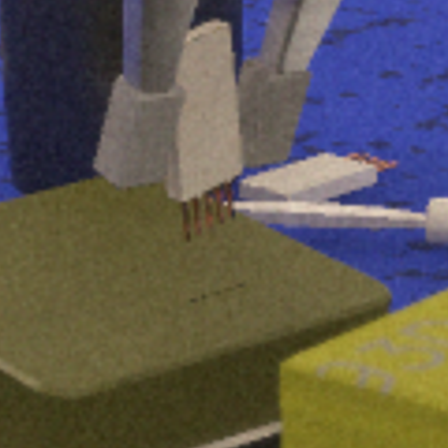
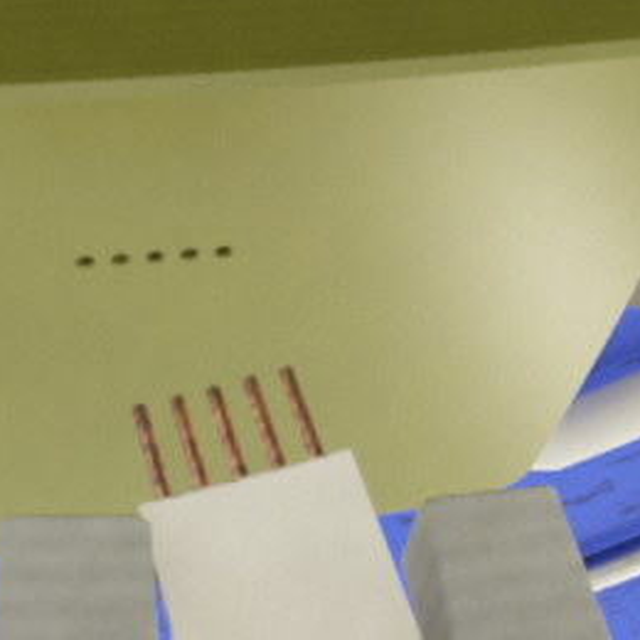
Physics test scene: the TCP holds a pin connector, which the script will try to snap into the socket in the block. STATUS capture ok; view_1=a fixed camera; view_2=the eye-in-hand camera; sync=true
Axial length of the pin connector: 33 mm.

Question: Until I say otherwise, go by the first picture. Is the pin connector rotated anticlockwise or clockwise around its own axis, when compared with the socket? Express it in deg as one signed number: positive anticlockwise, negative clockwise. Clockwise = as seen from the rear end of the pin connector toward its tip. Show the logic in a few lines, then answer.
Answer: Across its tip, its midline runs from (185, 241) to (234, 217)
Matched to the socket, that would run from (183, 240) to (236, 217)
So it's rolled about 6° anticlockwise
Answer: 6

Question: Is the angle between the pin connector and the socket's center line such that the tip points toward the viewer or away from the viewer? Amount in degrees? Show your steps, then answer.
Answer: If it were straight, the pin connector would be seen about 67° from end-on
It's seen about 66° from end-on
Its rear end leans 67 - 66 = 1° toward the viewer, so its tip points away from the viewer
Answer: 1° away

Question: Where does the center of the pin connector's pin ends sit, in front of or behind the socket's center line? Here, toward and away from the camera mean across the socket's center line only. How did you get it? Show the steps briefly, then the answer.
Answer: The first picture: tip at (210, 229), socket at (217, 292)
The second picture: tip at (212, 388), socket at (154, 257)
Let g be the gap along the axis, d the offset away from the first picture's camera, and s the offset to the right in the first picture
s ≈ -1.8 mm
In the first picture it looks 10.1 mm out along the axis: 0.92 g + 0.4 d = 10.1
In the second picture it looks 2.3 mm across the axis (right is positive): -0.77 d - 0.63 s = 2.3
Solving: g = 11.6 mm, d = -1.5 mm
Answer: In front

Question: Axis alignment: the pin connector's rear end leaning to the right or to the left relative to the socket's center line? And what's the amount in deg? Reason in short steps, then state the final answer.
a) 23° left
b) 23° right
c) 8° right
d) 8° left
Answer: Tip at (210, 229)
30 mm back along its center line: (192, 53)
If it were straight, that would be at (220, 51)
The difference has a component of 27.0 px to the left
At about 6.41 px/mm, that's 27.0 / 6.41 = 4.2 mm
Its rear end leans asin(4.2 / 30) = 8° that way, so its tip points to the right
Answer: d

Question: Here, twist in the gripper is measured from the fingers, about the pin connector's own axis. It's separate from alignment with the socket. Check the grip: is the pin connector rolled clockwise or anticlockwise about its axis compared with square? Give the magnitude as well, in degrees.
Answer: 5° anticlockwise

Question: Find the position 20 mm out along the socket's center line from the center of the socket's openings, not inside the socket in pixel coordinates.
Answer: (224, 178)

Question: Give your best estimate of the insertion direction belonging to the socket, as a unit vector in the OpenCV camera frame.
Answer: [-0.03, 0.91, 0.42]

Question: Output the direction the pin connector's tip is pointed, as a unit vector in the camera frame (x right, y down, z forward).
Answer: [0.11, 0.90, 0.43]

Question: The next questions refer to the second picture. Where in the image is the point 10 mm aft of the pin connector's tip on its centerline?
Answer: (255, 520)

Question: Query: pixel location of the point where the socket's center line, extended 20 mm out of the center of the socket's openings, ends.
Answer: (196, 499)

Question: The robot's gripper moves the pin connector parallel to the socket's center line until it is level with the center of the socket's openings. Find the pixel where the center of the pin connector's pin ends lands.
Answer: (186, 255)

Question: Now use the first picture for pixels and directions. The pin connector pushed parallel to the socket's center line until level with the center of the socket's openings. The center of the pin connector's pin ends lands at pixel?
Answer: (206, 296)

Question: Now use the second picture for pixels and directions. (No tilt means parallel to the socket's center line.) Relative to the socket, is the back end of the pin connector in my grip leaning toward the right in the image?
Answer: Yes

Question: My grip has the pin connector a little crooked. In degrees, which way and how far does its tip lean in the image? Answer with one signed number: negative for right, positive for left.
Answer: 6°

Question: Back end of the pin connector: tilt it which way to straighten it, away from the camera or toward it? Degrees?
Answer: Toward the camera, 5°
